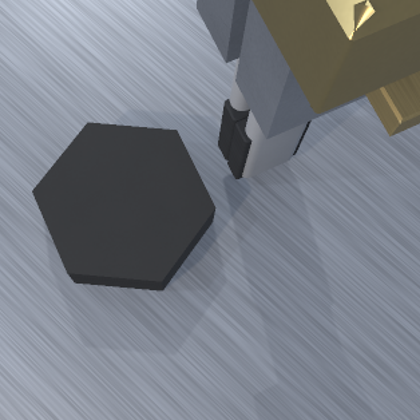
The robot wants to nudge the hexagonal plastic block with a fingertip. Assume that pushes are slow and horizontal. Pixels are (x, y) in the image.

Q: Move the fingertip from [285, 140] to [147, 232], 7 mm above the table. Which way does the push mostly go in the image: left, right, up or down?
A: left

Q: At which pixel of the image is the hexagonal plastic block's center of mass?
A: [125, 207]

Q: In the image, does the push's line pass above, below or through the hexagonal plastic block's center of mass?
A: Below it

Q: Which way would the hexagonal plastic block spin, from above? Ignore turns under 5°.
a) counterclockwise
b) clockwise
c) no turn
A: b
